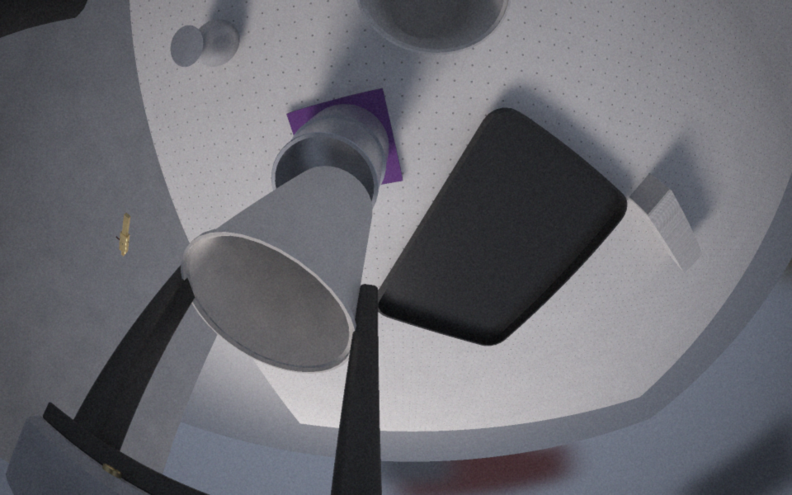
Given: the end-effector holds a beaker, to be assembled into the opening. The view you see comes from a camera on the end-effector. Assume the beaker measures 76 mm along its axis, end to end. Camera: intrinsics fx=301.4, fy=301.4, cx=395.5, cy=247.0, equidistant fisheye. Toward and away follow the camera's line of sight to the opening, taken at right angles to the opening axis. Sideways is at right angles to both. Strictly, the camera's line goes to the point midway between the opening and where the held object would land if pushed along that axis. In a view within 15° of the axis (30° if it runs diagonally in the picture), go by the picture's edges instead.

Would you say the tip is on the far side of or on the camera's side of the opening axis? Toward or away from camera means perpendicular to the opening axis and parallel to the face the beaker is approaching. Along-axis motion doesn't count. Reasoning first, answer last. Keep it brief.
Tip at (329, 207), opening at (322, 186)
Gap along the axis ≈ 8.3 mm
Pushed straight in, it lands at (332, 199)
Its miss has a component of 7.9 px away from the camera
Scale that way ≈ 1.63 px/mm
Offset = 7.9 / 1.63 = 4.8 mm
Answer: Far side

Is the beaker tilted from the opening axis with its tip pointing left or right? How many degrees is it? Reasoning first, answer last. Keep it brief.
Tip at (329, 207)
50 mm back along its center line: (289, 268)
If it were straight, that would be at (303, 272)
The difference has a component of 14.2 px left
At about 2.58 px/mm, that's 14.2 / 2.58 = 5.5 mm
Its back end leans asin(5.5 / 50) = 6° that way, so its tip points right
Answer: 6 deg right

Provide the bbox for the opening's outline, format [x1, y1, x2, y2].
[274, 137, 373, 228]

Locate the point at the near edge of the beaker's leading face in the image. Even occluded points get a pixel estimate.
(347, 172)

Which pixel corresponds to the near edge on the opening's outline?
(344, 142)

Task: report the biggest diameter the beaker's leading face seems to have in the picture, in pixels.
87

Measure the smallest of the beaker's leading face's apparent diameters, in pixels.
73

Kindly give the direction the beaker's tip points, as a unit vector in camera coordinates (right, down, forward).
[0.14, -0.57, 0.81]
